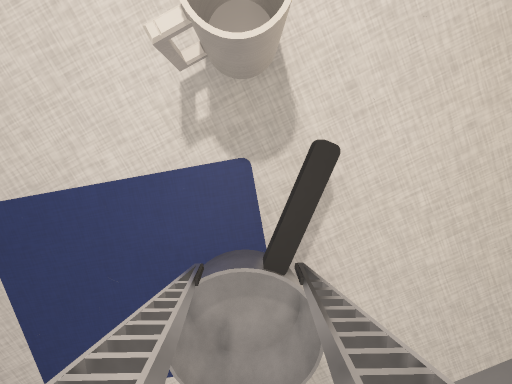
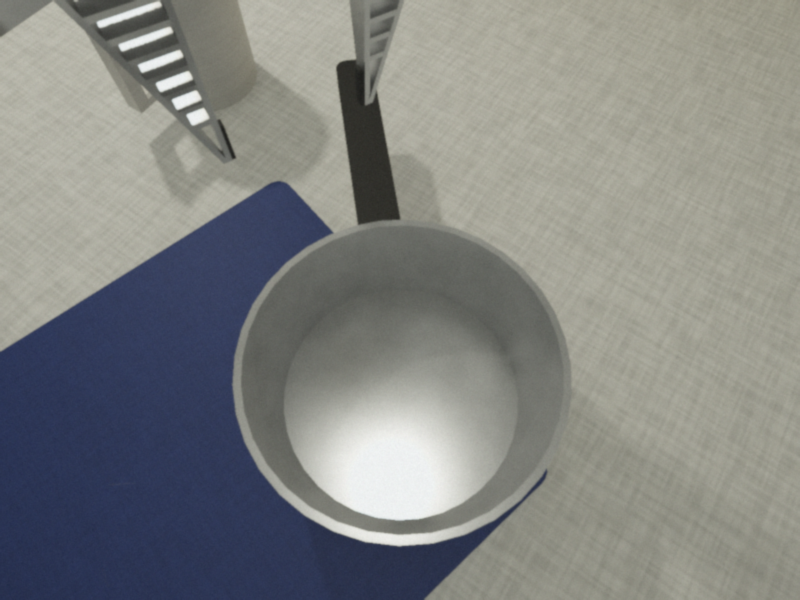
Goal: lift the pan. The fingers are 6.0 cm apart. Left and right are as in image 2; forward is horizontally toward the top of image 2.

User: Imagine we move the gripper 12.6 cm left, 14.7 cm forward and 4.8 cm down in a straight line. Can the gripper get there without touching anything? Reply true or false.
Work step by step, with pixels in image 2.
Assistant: Path of the gripper's tip: (298, 128) to (130, 3)
Height above the table: 10.6 cm to 5.7 cm
After 14.4 cm, a finger hits the mug at (91, 24).
Answer: false
